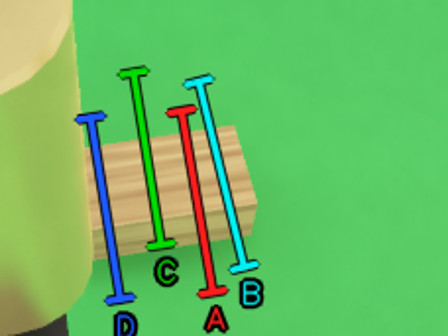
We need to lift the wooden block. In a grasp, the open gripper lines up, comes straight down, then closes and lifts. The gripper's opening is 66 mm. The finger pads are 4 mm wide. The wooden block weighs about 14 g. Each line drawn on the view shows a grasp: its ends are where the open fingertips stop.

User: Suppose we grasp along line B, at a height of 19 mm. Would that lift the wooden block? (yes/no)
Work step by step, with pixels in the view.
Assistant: Open fingertips: (198, 81) and (244, 266)
Way in: clear.
Between the pads: nothing. They close 2 mm short of it.
Answer: no
